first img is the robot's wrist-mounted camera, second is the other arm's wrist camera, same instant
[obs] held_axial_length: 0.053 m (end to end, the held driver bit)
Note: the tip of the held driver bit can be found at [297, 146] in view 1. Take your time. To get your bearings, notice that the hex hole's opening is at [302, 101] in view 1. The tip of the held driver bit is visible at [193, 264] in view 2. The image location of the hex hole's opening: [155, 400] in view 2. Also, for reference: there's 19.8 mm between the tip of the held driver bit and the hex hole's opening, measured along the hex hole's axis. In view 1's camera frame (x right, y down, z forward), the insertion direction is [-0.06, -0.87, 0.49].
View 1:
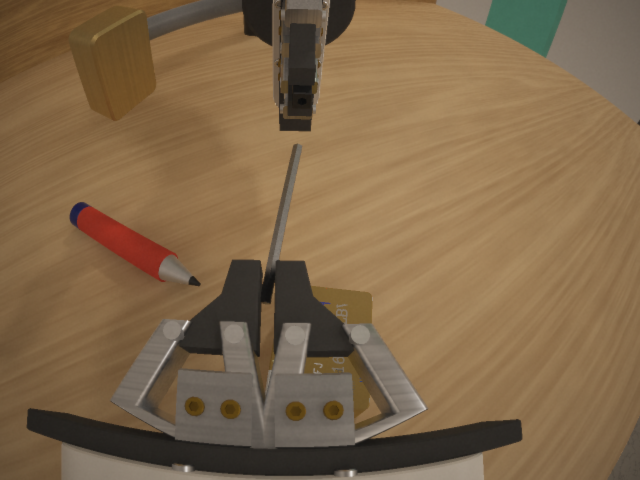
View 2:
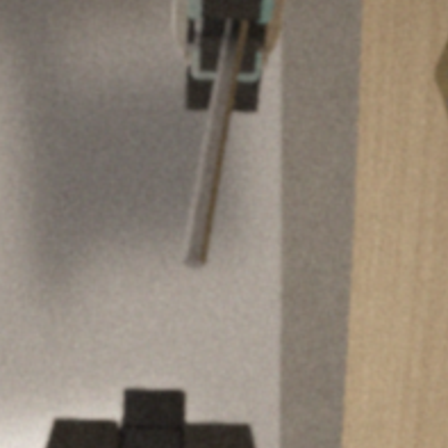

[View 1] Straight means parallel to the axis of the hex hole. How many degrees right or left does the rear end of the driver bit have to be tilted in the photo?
11° right.
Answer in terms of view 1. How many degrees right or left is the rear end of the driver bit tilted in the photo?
11° left.
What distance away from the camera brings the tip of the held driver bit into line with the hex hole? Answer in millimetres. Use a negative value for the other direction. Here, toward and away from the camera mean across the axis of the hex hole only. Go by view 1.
-3.8
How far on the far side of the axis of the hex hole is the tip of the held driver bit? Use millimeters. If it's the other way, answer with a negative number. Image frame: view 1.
3.8
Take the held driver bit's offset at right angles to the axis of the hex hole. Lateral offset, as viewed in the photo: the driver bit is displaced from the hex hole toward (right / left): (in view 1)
Left
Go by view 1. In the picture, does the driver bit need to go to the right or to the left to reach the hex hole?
It needs to go to the right.
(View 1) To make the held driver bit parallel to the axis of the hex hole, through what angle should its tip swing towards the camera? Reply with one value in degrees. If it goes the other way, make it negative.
-6
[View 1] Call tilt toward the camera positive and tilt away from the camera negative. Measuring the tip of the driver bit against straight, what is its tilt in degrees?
+6°
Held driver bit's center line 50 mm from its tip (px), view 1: [267, 292]
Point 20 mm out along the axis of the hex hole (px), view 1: [303, 138]
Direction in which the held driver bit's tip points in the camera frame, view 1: [0.14, -0.90, 0.40]
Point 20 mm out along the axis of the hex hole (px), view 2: [164, 269]
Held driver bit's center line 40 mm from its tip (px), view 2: [232, 46]
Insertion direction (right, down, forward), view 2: [0.02, 0.87, -0.49]
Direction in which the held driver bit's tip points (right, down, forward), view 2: [-0.10, 0.94, -0.33]
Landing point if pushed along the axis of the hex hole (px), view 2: [187, 395]
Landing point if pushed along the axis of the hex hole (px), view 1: [297, 109]
